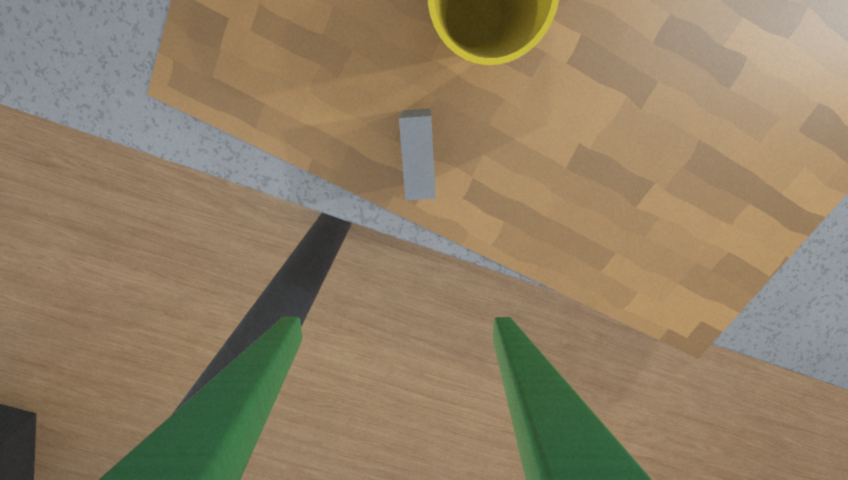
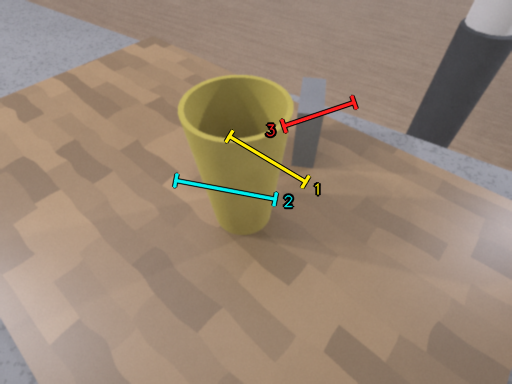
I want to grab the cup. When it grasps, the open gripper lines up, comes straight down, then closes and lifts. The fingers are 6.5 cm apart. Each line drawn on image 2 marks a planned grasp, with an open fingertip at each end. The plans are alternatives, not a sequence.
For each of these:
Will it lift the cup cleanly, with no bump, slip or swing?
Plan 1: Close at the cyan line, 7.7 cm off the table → No
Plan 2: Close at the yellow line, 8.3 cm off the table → Yes
